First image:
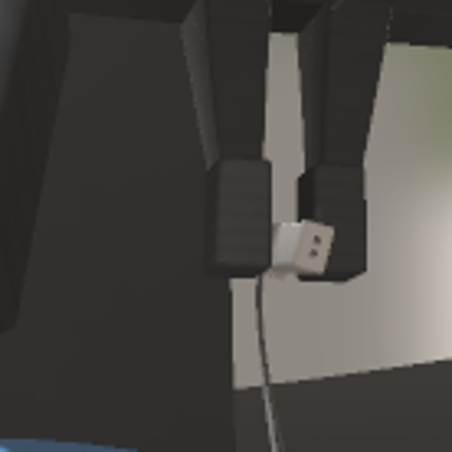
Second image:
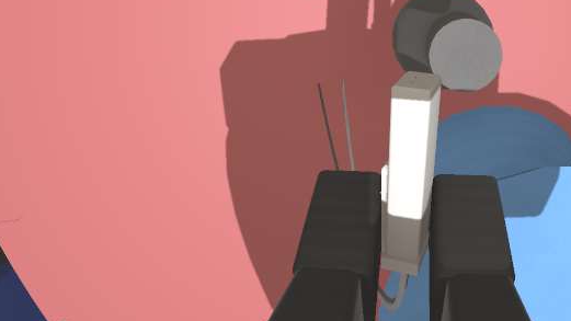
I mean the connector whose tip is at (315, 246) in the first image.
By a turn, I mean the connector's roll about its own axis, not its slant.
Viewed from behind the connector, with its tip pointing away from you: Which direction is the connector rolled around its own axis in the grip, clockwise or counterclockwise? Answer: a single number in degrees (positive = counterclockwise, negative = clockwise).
13
